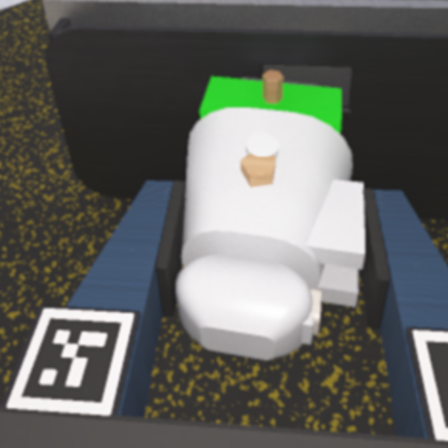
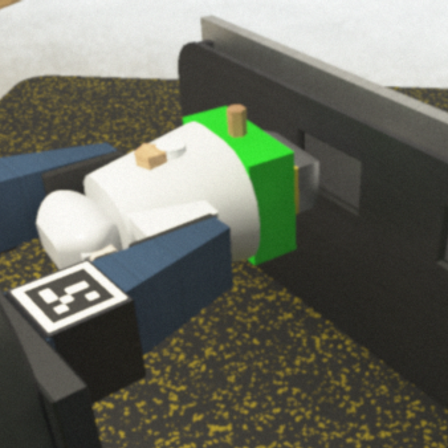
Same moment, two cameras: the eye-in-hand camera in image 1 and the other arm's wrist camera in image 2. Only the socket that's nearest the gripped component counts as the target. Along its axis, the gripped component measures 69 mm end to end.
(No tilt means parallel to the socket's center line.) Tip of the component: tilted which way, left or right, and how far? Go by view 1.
4° to the right
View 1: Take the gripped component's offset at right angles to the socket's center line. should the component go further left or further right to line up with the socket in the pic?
further right
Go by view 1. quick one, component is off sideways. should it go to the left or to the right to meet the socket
to the right
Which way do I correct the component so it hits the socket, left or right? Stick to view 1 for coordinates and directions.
right
